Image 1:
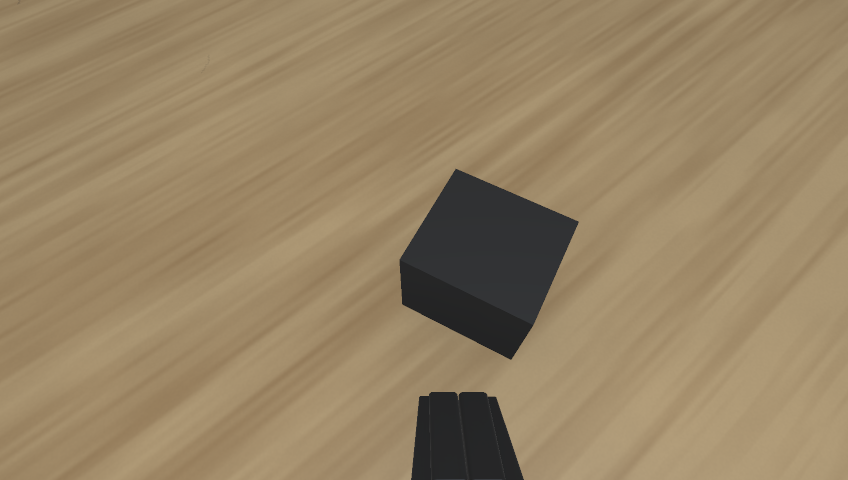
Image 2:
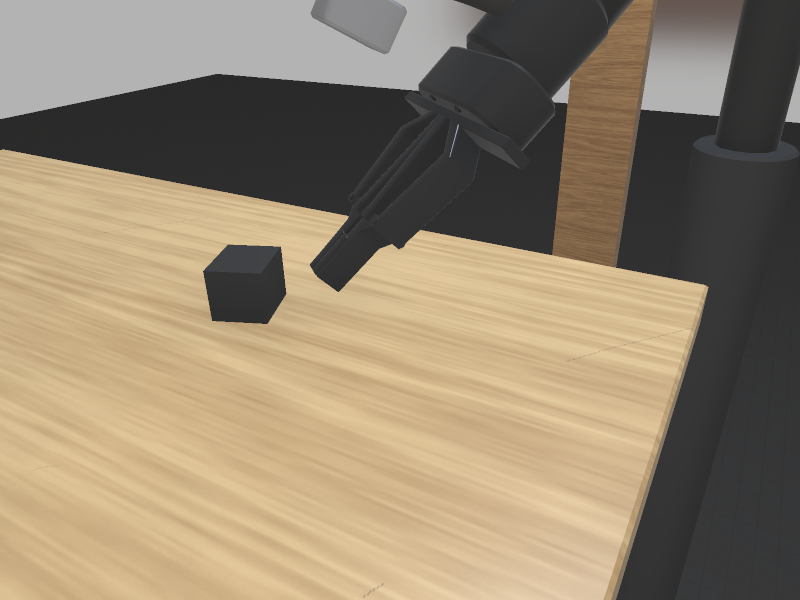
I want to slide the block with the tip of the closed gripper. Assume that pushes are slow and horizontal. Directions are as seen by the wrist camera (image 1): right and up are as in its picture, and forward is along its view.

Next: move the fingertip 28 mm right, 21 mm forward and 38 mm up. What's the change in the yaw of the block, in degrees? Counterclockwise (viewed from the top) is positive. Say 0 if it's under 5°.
61

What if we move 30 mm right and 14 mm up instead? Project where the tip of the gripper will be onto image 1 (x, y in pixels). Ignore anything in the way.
(575, 369)
